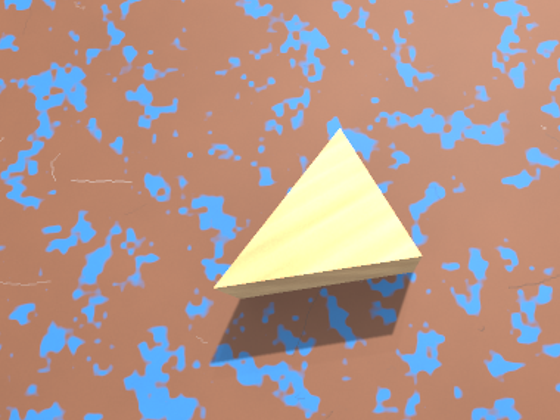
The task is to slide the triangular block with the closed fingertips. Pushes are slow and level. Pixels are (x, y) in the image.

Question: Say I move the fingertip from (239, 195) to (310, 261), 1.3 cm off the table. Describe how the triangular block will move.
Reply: It slides, and turns counterclockwise by about 35° (seen from above).
